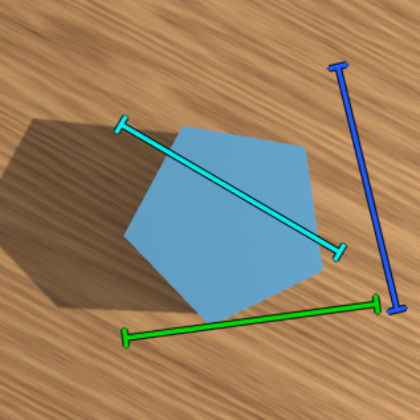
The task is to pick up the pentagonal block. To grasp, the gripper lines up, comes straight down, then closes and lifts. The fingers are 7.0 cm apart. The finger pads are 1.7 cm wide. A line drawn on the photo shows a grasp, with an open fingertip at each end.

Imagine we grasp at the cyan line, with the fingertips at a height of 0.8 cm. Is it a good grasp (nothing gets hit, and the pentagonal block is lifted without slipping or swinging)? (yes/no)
yes
